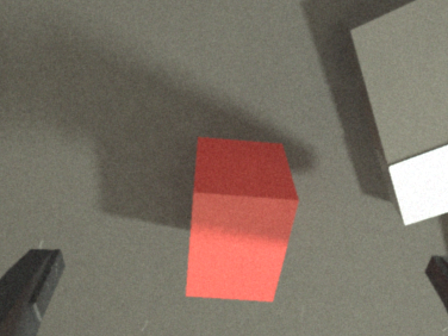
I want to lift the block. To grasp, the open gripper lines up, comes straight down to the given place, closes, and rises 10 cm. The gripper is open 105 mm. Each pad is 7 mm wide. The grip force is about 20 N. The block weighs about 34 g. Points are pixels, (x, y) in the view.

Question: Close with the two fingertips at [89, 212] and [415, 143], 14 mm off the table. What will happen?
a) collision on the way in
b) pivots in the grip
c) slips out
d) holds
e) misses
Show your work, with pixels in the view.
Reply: Way in: clear.
The fingers overlap it by 18 mm from their tips.
Width at the pads: 31 mm
Once gripped, the pads press on it about 10° from head-on.
Weight: about 34 g
Center of mass: [234, 218], 15 mm horizontally from the middle of where it's gripped
The pads can hold that.
Answer: d
